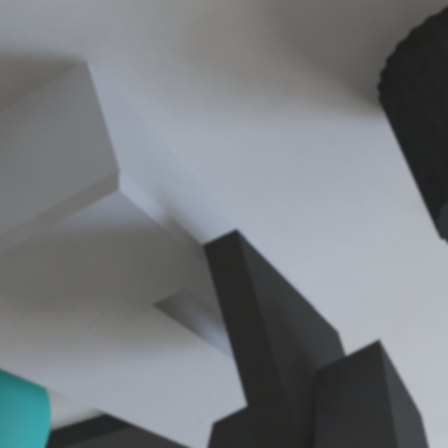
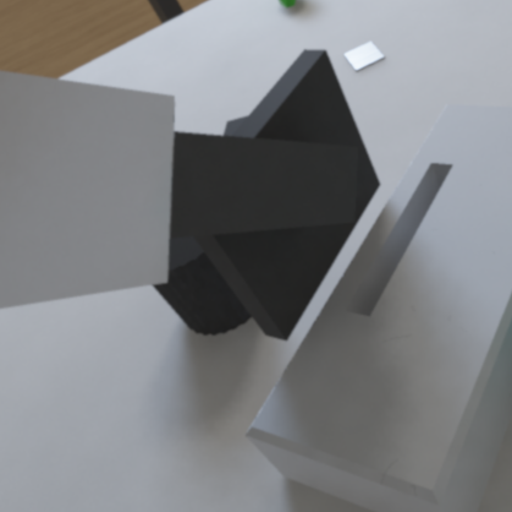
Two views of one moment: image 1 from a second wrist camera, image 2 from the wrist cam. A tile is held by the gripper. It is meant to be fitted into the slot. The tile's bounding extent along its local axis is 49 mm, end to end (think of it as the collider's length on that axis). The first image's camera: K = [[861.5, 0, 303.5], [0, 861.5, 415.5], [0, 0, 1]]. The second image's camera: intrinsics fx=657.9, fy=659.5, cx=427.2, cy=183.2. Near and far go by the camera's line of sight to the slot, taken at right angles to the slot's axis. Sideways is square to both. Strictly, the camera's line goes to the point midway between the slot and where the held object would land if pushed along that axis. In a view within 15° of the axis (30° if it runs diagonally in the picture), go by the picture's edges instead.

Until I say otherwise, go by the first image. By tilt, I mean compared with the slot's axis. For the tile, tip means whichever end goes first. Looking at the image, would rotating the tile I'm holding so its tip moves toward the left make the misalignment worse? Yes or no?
No
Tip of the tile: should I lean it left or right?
Left.
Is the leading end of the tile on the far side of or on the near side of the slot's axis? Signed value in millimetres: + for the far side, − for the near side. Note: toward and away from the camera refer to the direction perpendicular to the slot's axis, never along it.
-17
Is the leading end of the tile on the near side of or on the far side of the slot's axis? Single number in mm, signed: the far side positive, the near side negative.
-17
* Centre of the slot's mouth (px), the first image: [229, 340]
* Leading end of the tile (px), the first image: [279, 293]
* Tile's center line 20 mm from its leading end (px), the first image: [306, 381]
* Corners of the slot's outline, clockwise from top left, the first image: [151, 304], [185, 287], [289, 368], [262, 380]
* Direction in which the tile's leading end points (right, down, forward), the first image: [-0.27, -0.90, 0.33]
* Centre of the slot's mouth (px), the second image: [403, 231]
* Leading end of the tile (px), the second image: [328, 254]
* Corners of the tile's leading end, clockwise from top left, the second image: [361, 182], [381, 184], [287, 341], [265, 336]
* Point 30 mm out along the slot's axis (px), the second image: [368, 150]
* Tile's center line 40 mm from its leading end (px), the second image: [271, 147]
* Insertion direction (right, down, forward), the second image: [0.27, 0.72, 0.64]
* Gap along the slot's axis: 2 mm
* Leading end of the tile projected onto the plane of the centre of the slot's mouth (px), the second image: [330, 258]
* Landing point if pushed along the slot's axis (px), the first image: [277, 285]
